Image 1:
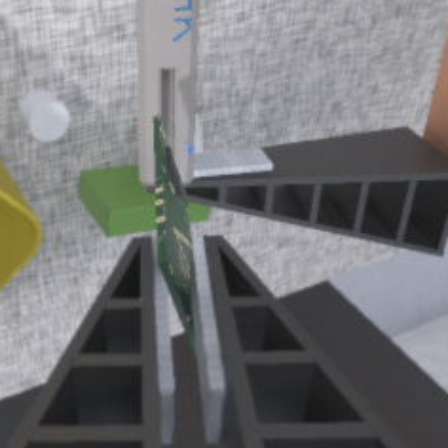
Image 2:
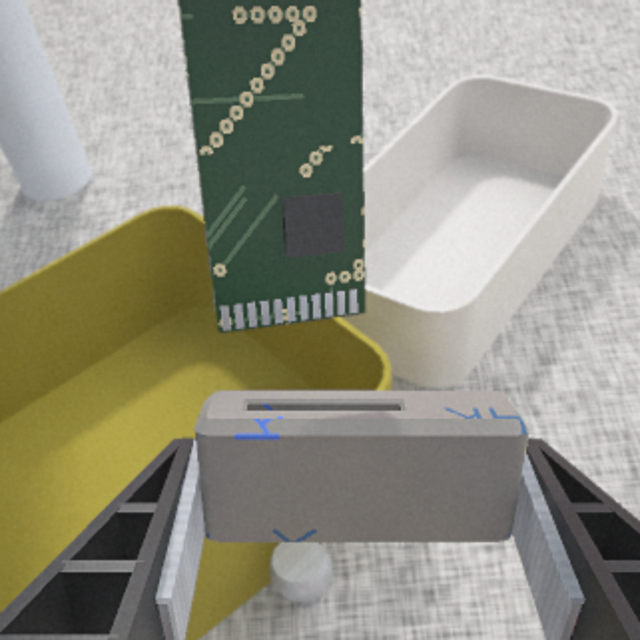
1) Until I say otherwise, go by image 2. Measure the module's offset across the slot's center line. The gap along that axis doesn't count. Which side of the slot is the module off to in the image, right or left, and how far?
Left, 4.7 mm

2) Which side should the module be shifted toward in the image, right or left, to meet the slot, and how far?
Right, 4.7 mm

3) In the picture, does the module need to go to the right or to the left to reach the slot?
It needs to go to the right.

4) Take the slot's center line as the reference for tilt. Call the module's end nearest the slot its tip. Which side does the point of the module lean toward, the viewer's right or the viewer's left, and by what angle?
The viewer's right, 3°
